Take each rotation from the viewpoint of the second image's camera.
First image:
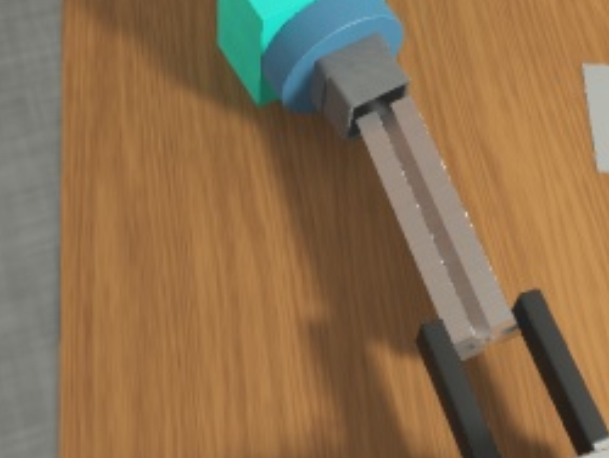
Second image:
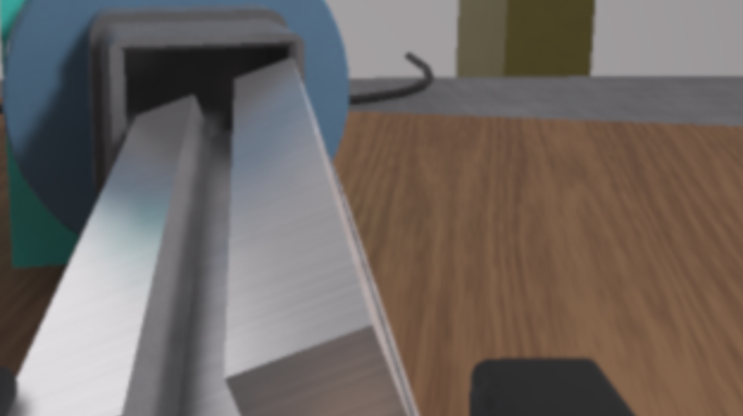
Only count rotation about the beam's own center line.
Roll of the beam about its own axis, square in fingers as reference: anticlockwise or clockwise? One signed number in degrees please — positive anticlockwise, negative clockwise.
21

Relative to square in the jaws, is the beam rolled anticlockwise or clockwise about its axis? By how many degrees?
anticlockwise, 21 deg

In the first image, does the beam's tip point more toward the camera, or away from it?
away
